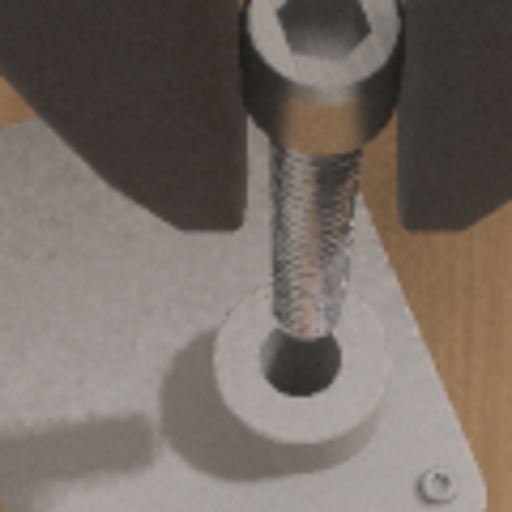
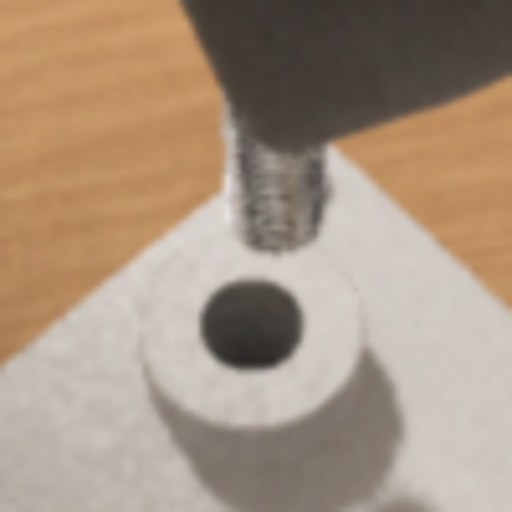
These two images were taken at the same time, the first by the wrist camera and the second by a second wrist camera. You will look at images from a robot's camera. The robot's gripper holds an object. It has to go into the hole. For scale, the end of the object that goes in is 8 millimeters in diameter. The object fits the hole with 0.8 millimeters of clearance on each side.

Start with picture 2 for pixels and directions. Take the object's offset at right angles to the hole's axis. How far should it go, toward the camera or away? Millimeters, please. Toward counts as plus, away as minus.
+1.7 mm
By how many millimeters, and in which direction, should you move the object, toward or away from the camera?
1.7 mm toward the camera
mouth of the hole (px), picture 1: [300, 358]
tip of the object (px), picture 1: [305, 305]
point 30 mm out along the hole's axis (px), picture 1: [294, 202]
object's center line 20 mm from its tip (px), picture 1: [313, 186]
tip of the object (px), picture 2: [276, 218]
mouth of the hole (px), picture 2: [252, 324]
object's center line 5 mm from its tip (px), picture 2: [276, 185]
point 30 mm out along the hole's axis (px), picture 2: [248, 149]
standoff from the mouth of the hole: 16.4 mm
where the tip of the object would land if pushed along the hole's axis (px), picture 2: [275, 307]
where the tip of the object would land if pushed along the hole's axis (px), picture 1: [307, 380]
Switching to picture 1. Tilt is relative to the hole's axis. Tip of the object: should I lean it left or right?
Right.
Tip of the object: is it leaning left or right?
Left.
